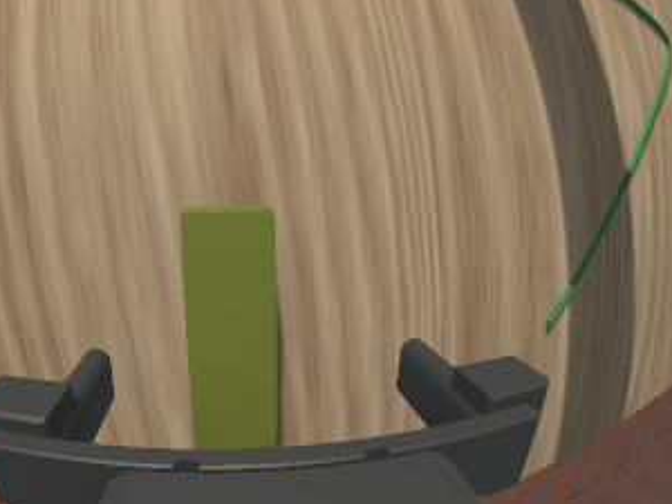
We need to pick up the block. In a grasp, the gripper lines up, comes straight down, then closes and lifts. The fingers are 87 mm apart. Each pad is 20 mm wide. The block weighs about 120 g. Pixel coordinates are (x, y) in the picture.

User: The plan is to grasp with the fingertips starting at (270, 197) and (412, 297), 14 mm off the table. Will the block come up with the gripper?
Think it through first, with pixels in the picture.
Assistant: Way in: a finger hits the block at (254, 211).
Answer: No.
